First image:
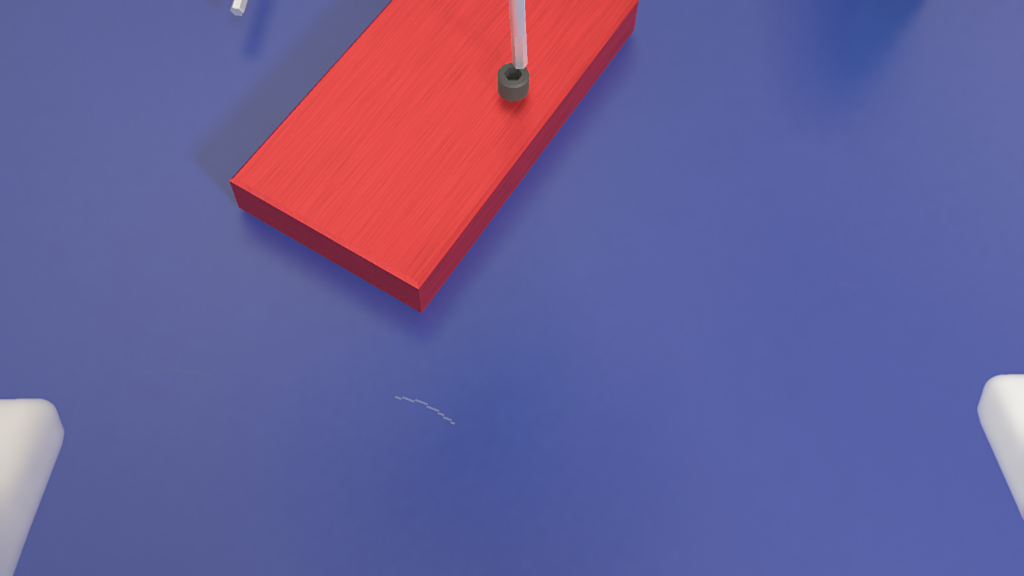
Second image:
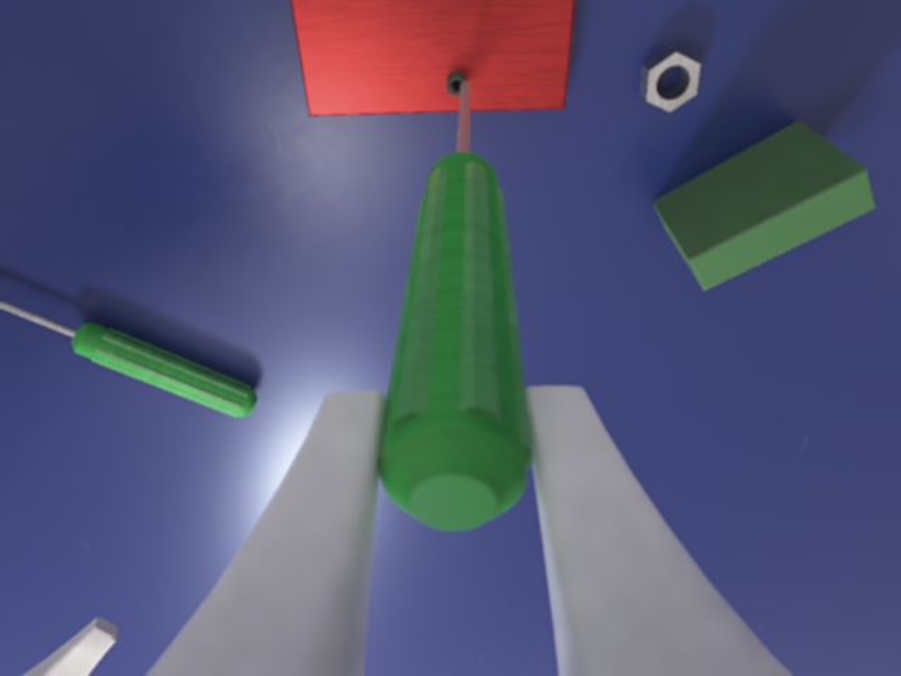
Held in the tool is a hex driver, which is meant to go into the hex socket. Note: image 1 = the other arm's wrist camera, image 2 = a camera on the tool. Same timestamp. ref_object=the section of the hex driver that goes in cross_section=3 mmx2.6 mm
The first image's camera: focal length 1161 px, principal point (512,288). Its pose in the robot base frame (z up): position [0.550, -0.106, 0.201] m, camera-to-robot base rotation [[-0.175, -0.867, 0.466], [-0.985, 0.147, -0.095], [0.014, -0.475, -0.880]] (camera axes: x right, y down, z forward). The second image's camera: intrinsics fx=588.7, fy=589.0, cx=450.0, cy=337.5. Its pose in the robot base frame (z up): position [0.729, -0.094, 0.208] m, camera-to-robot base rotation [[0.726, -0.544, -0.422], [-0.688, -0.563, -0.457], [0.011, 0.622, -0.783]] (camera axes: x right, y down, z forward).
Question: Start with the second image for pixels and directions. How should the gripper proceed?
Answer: Swing the hex driver's rear end 2° farther from the camera, pivoting on its tip. Shift the hex driver 3 mm left. Then push it straight in.
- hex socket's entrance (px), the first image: (513,73)
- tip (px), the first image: (520,64)
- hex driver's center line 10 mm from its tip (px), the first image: (518,31)
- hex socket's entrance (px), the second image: (456,85)
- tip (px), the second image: (465,85)
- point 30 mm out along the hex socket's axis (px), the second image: (458,117)
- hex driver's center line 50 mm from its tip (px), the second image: (463,136)
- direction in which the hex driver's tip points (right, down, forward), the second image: [0.03, -0.59, 0.81]
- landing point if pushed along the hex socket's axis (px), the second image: (465,85)
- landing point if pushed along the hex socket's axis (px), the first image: (520,65)
